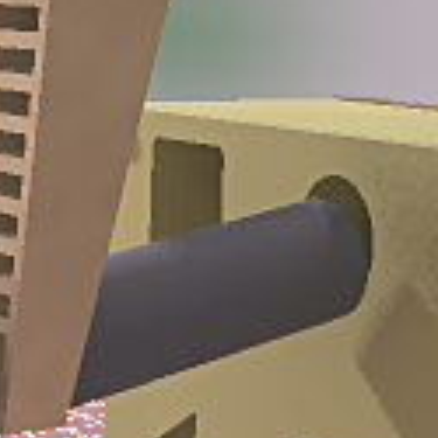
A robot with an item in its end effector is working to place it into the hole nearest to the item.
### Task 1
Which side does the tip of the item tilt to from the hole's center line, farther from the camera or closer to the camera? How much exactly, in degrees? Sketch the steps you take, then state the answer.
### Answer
If it were straight, the item would be seen about 55° from end-on
It's seen about 47° from end-on
Its back end leans 55 - 47 = 8° closer to the camera, so its tip points farther from the camera
So: Farther, 8°
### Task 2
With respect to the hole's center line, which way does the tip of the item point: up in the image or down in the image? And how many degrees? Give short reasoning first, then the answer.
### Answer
Tip at [323, 258]
50 mm back along its center line: [120, 321]
If it were straight, that would be at [91, 272]
The difference has a component of 49.2 px down in the image
At about 5.8 px/mm, that's 49.2 / 5.8 = 8.5 mm
Its back end leans asin(8.5 / 50) = 10° that way, so its tip points up in the image
So: Up, 10°
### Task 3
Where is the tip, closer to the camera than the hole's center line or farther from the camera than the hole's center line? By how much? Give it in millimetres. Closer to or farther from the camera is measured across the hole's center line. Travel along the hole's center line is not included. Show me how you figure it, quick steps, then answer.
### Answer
Tip at [323, 258], hole at [334, 239]
Gap along the axis ≈ 4.1 mm
Pushed straight in, it lands at [341, 257]
Its miss has a component of 5.1 px closer to the camera
Scale that way ≈ 3.06 px/mm
Offset = 5.1 / 3.06 = 1.7 mm
So: Closer, 1.7 mm
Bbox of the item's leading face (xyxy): [280, 198, 368, 318]
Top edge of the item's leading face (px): [312, 198]
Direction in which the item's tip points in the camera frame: [0.69, -0.14, 0.71]
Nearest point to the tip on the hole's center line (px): [317, 240]
